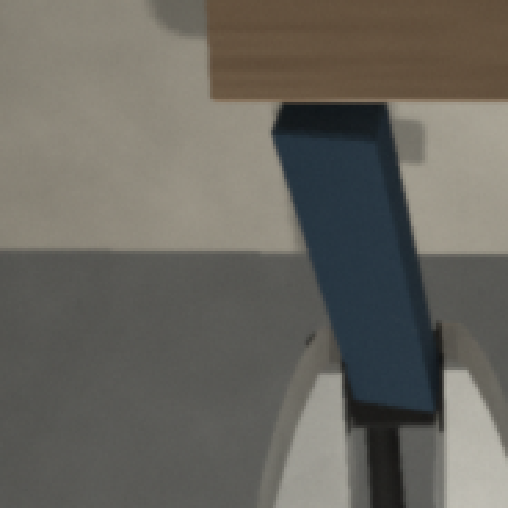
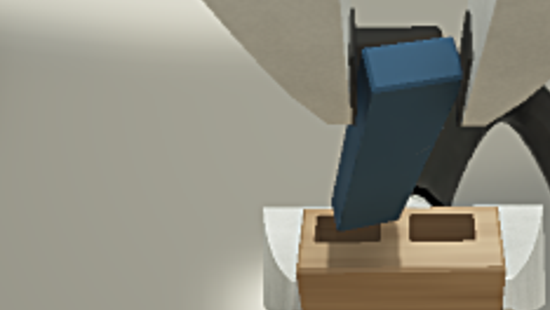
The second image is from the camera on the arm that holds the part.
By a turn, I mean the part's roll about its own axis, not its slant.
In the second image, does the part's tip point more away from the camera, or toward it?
Away
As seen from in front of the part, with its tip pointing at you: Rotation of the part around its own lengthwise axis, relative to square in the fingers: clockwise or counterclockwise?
Clockwise
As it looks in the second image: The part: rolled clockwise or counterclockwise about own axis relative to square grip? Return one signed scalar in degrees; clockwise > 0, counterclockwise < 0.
-14
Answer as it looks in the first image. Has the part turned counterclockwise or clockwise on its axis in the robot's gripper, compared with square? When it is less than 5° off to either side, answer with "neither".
Clockwise
